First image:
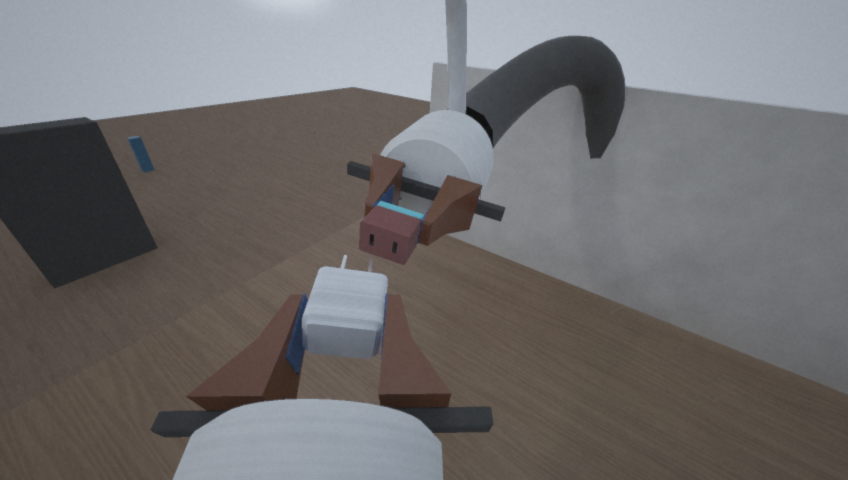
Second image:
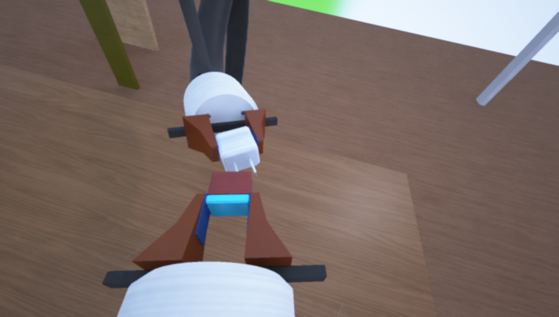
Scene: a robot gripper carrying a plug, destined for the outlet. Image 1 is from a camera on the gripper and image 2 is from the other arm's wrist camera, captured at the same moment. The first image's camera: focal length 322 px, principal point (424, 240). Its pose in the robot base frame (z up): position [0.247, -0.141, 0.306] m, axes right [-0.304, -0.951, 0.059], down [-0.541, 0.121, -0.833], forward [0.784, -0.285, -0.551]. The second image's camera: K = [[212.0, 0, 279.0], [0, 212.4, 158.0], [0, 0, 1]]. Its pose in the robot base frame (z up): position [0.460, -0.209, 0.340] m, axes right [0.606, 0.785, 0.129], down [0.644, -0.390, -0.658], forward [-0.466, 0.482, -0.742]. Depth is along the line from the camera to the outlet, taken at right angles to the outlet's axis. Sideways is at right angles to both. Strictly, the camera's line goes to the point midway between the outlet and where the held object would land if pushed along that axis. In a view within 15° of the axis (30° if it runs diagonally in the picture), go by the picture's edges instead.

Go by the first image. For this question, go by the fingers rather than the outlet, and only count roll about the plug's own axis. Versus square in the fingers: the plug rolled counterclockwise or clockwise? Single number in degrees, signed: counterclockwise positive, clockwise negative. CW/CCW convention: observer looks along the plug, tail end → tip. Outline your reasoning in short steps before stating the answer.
Across its tip, its midline runs from (343, 259) to (372, 263)
Square in the fingers, that would run from (344, 261) to (372, 261)
So it's rolled about 10° clockwise
So: -10
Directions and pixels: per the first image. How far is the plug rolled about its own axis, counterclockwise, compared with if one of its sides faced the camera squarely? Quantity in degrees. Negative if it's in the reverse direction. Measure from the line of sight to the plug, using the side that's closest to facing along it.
4
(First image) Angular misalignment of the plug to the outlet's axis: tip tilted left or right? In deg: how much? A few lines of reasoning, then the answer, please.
Tip at (358, 261)
30 mm back along its center line: (348, 307)
If it were straight, that would be at (325, 301)
The difference has a component of 21.6 px right
At about 2.33 px/mm, that's 21.6 / 2.33 = 9.3 mm
Its tail end leans asin(9.3 / 30) = 18° that way, so its tip points left
So: 18 degrees left
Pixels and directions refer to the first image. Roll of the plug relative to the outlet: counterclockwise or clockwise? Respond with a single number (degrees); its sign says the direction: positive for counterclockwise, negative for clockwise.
-3
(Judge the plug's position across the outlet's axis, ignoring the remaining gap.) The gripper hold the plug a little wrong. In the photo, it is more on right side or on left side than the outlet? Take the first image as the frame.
Left side
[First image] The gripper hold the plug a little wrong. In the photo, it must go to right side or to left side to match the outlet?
Right side
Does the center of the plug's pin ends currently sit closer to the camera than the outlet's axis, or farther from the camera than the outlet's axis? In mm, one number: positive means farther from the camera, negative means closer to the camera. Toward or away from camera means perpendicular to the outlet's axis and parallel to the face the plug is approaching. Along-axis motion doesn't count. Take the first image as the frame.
11.6
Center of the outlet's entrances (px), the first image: (383, 243)
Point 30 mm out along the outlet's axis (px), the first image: (354, 281)
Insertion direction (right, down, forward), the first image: [0.32, -0.53, 0.79]
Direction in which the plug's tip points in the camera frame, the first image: [-0.02, -0.60, 0.80]
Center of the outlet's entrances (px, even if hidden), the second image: (233, 179)
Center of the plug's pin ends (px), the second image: (248, 177)
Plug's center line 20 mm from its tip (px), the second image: (241, 159)
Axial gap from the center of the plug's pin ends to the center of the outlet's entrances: 9.0 mm
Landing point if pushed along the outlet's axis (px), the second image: (247, 186)
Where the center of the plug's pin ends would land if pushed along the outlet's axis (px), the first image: (366, 251)
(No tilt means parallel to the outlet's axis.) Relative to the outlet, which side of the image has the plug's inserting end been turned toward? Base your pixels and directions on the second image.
Right
